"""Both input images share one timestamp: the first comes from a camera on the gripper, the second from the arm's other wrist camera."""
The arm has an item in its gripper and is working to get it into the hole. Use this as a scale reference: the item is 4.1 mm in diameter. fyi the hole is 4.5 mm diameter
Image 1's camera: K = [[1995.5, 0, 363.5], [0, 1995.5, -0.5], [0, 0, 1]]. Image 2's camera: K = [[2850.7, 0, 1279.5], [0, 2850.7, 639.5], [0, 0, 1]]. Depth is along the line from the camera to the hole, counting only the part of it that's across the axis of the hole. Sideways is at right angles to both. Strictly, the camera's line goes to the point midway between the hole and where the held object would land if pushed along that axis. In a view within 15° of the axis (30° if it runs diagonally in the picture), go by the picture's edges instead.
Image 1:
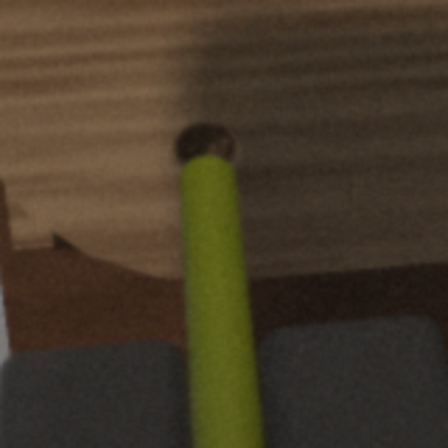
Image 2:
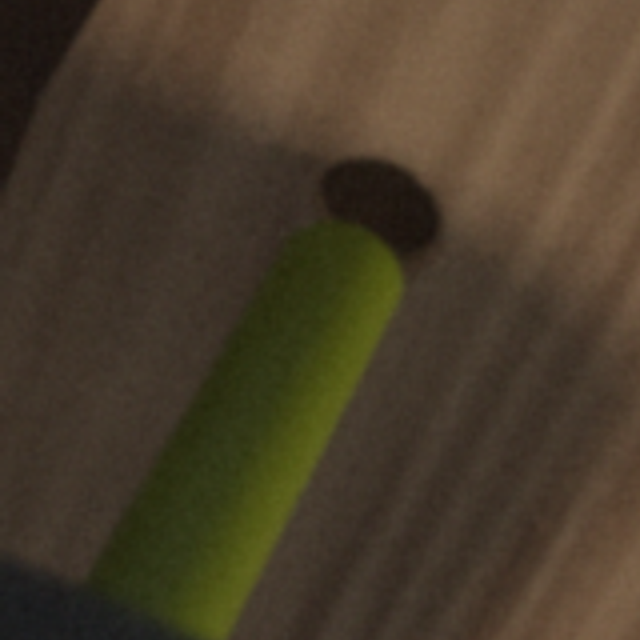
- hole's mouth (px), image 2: (371, 219)
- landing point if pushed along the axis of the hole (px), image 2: (371, 218)
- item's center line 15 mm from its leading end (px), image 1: (216, 294)
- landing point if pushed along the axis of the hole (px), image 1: (205, 152)
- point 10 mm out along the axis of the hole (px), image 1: (211, 224)
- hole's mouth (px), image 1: (205, 152)
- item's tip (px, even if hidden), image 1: (207, 177)
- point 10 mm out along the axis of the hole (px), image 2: (291, 364)
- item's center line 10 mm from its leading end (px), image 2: (259, 421)
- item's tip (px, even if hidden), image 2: (344, 267)
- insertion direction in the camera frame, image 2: [0.00, -0.59, 0.81]
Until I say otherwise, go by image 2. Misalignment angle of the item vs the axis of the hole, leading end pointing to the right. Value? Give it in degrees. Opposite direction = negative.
0
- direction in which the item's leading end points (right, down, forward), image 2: [0.00, -0.59, 0.81]
